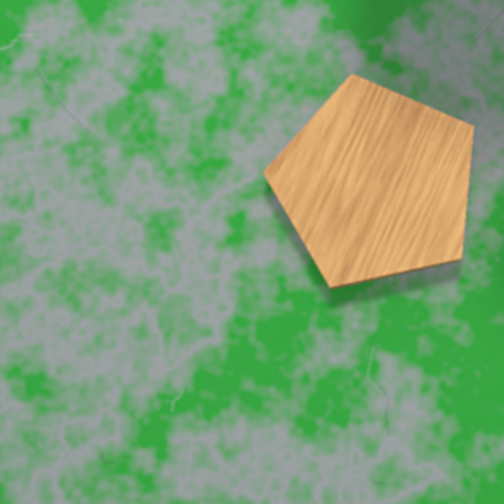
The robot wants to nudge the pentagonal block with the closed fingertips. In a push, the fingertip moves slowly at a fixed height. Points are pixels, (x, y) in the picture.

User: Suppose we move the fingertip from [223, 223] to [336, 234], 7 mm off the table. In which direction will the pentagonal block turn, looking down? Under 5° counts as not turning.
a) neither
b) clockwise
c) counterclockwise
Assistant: c
